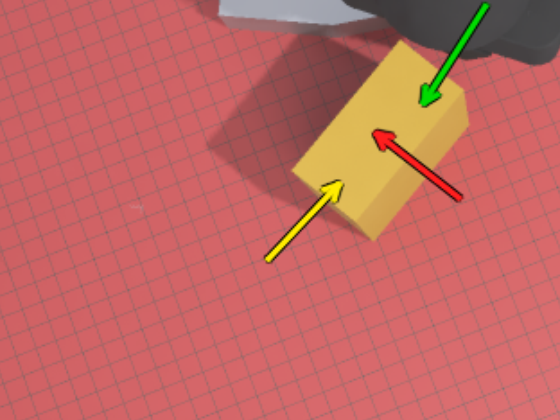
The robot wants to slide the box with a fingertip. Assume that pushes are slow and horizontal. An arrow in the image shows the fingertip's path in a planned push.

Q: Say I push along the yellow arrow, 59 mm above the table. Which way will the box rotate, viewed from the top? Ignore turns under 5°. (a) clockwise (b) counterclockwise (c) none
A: c
